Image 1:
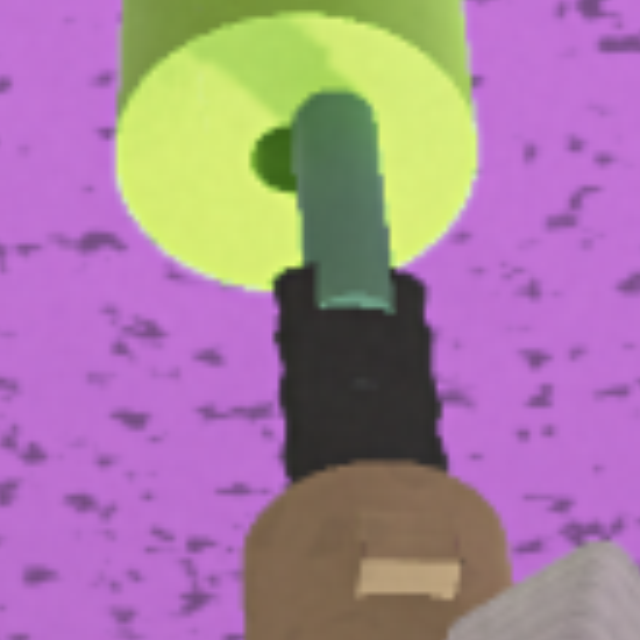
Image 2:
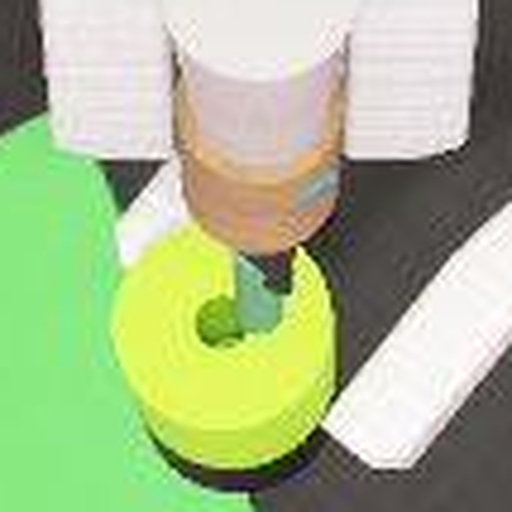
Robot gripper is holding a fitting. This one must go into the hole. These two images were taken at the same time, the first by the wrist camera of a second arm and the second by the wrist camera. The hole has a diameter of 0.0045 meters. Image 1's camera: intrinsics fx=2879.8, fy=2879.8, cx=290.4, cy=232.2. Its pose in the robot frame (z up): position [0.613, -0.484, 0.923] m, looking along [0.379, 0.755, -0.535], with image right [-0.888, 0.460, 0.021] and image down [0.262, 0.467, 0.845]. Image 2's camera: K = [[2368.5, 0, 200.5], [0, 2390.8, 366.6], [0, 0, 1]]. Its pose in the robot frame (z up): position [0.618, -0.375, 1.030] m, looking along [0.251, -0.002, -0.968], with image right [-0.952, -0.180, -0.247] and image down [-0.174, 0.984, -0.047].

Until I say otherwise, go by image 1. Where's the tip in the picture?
(333, 121)

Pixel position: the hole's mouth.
(296, 159)

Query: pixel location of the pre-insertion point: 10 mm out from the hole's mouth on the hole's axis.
(299, 298)

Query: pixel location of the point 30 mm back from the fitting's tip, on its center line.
(375, 568)

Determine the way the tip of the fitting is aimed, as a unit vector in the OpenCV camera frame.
[-0.04, -0.63, 0.78]

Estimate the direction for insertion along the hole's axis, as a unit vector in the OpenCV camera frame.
[-0.02, -0.66, 0.75]

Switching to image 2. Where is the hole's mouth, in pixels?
(222, 322)

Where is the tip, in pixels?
(259, 311)

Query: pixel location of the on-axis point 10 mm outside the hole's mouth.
(213, 285)

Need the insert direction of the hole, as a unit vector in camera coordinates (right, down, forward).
[0.07, 0.27, 0.96]

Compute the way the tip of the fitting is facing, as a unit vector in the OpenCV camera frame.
[0.02, 0.28, 0.96]

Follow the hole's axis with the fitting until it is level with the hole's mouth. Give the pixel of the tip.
(259, 312)

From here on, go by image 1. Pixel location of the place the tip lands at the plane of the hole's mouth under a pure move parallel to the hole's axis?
(333, 118)

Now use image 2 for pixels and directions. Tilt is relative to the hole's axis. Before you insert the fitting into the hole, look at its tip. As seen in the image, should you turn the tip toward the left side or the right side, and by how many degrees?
The right side, 3 degrees

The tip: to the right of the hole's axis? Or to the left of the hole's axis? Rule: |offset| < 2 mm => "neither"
Right

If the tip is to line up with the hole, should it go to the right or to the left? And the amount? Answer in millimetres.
Left, 3 mm

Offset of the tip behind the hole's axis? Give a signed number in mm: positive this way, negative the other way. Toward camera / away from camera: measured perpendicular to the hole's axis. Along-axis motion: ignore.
0
